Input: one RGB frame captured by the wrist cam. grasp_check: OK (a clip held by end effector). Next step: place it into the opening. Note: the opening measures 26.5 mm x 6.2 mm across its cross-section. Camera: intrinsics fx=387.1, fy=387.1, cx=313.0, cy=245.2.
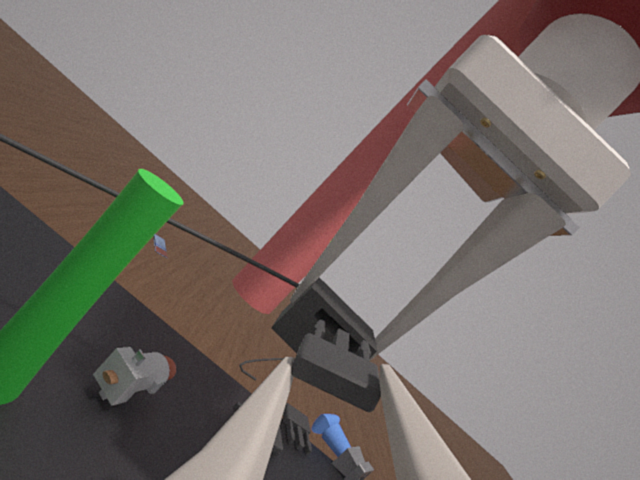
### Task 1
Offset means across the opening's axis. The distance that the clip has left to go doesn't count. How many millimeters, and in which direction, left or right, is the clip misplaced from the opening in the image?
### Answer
2 mm, right
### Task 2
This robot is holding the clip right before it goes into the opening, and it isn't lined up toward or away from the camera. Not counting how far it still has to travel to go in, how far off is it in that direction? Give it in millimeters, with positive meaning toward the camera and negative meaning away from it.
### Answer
+2 mm
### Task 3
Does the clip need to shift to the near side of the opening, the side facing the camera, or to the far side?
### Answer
far
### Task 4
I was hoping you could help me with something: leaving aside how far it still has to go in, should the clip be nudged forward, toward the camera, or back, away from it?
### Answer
back
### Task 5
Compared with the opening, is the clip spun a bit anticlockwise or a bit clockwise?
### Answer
anticlockwise
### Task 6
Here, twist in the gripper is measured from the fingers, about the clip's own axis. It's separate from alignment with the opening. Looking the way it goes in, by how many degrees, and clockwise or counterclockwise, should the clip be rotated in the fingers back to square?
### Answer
It should be rotated 21° counterclockwise back to square.
